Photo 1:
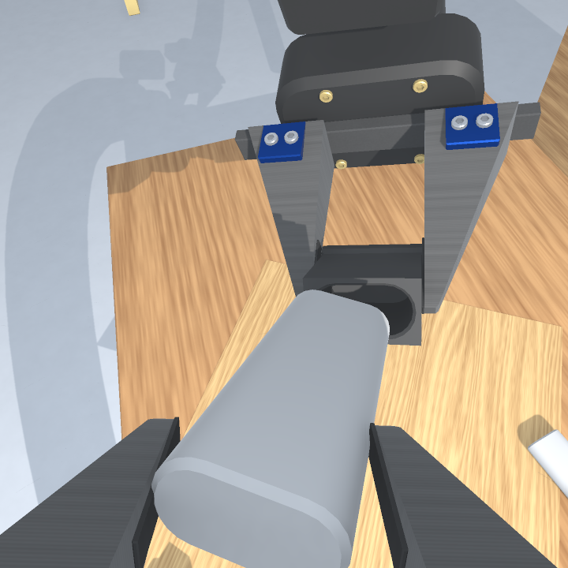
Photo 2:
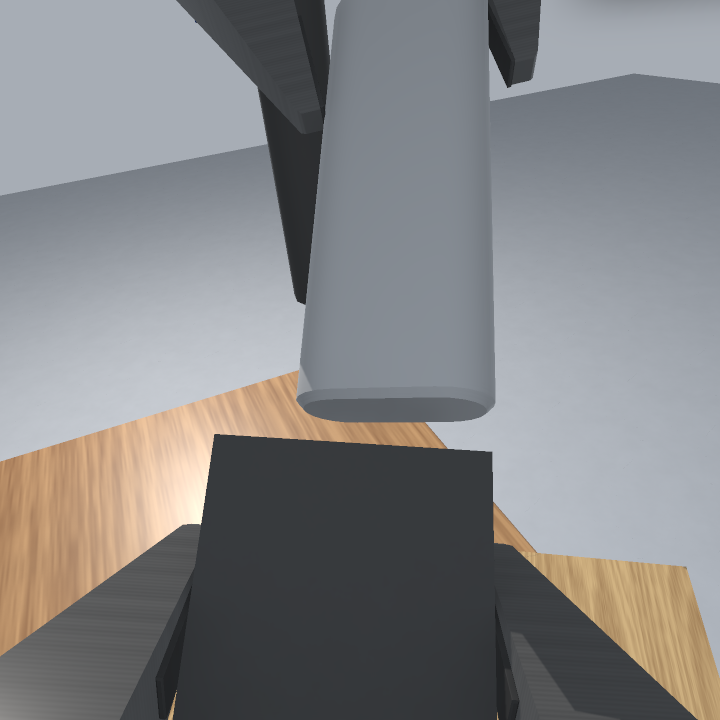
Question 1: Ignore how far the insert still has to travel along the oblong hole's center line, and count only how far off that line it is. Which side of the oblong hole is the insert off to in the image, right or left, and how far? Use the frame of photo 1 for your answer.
Left, 5 mm
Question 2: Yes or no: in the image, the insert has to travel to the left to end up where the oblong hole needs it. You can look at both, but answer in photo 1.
No
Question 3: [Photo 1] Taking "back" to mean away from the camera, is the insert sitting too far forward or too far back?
too far back
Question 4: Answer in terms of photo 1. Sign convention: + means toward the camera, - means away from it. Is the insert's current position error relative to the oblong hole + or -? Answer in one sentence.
The error is -.
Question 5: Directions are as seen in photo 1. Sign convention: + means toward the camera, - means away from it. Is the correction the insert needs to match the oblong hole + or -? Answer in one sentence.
The correction is +.
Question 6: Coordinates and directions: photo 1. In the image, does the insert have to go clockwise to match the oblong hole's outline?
No.
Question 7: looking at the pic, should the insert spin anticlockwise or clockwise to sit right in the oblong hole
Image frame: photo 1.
anticlockwise
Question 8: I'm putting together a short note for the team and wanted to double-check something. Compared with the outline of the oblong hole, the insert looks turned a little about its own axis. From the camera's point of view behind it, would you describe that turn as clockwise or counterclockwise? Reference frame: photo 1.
Clockwise
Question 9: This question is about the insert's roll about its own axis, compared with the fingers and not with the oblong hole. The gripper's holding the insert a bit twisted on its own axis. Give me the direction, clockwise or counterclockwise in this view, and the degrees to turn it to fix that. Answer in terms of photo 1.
Counterclockwise, 9.6°
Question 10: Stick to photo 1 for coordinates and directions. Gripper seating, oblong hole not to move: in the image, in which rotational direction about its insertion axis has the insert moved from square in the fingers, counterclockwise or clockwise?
Clockwise
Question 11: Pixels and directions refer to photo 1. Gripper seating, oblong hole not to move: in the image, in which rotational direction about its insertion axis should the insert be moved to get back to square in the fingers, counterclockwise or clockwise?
Counterclockwise
